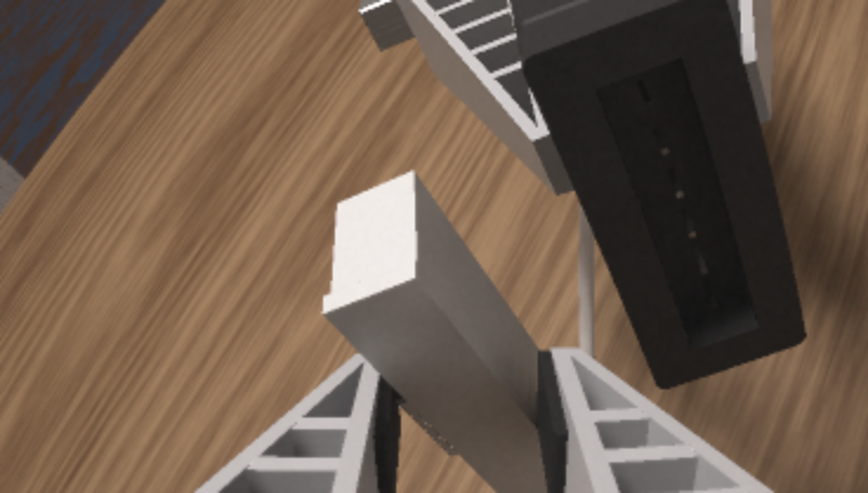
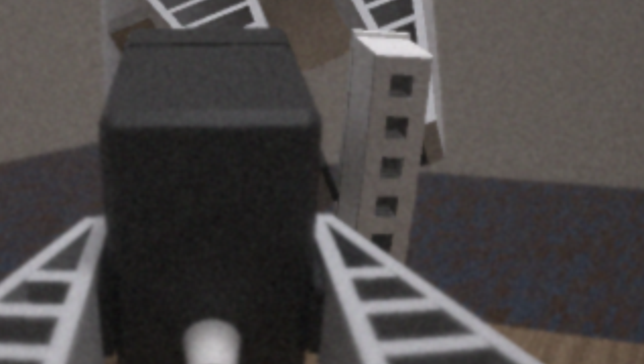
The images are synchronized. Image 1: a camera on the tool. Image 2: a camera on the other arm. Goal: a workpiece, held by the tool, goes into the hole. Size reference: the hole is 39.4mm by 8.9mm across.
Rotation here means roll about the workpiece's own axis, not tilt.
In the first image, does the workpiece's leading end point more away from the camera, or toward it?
away
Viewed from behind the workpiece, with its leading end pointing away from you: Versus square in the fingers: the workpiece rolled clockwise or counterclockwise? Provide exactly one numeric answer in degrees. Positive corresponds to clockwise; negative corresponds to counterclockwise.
-25
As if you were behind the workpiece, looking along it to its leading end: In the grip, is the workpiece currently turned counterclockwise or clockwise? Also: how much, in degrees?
counterclockwise, 25°
